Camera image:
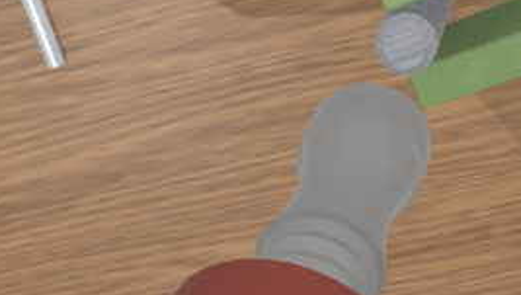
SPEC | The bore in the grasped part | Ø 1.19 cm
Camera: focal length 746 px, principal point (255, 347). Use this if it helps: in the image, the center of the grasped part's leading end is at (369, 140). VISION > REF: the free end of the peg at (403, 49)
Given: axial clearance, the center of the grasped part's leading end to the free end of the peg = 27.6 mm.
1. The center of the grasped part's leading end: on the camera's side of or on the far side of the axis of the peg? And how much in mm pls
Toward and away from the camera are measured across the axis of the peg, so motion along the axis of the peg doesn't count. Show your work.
Leading end at (369, 140), peg at (403, 49)
Gap along the axis ≈ 27.6 mm
Pushed straight on, it lands at (400, 63)
Its miss has a component of 13.6 px away from the camera
Scale that way ≈ 5.64 px/mm
Offset = 13.6 / 5.64 = 2.4 mm
Answer: 2.4 mm to the far side
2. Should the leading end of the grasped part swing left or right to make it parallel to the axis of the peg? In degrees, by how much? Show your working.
Leading end at (369, 140)
30 mm back along its center line: (322, 259)
If it were straight, that would be at (322, 259)
The difference has a component of 0.0 px left
At about 7.97 px/mm, that's 0.0 / 7.97 = 0.0 mm
Its tail end leans asin(0.0 / 30) = 0° that way
Answer: 0°
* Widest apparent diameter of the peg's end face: 41 px
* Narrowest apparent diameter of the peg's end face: 41 px
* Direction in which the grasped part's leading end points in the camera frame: [0.30, -0.68, 0.67]
